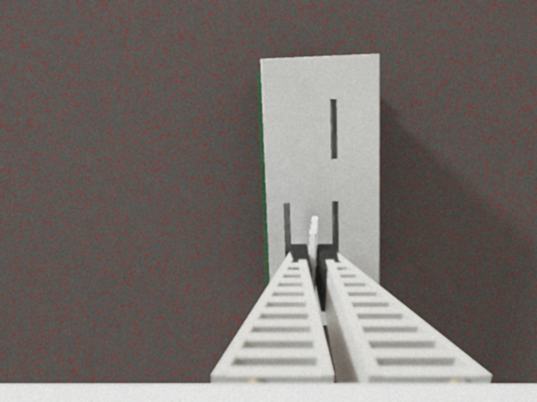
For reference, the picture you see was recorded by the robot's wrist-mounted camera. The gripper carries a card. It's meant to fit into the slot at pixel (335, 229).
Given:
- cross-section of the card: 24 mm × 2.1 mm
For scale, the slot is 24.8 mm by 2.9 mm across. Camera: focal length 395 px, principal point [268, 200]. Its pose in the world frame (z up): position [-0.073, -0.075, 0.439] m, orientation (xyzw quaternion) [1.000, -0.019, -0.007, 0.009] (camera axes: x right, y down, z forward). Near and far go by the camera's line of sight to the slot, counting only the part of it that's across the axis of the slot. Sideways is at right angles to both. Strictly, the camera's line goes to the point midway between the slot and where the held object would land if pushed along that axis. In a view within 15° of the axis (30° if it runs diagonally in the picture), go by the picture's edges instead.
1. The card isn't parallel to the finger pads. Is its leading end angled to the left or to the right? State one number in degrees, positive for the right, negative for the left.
8
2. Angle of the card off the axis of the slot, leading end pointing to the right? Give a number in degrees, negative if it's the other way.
6
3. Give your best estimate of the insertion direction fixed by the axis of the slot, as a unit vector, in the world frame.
[0.00, 0.13, -0.99]
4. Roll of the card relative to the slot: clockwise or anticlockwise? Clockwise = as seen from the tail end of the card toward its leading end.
Clockwise
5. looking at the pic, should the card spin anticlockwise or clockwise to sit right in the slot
anticlockwise
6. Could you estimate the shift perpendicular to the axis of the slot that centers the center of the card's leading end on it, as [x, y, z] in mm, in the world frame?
[10.0, 4.3, 0.6]
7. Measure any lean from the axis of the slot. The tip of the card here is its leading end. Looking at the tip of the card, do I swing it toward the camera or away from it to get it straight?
Toward
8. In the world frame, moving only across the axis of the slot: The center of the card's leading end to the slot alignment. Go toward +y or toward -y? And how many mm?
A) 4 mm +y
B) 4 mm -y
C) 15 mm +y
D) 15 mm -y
A
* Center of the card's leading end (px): [314, 245]
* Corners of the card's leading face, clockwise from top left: [312, 216], [317, 216], [316, 273], [311, 273]
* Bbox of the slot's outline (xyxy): [331, 200, 339, 257]
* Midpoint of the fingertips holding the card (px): [311, 263]
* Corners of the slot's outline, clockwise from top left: [331, 201], [338, 200], [339, 257], [332, 257]
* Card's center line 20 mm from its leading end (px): [313, 258]
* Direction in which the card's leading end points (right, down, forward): [0.14, -0.13, 0.98]
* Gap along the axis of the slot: 9 mm
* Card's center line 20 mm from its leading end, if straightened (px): [320, 259]
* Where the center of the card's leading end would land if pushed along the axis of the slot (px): [312, 240]
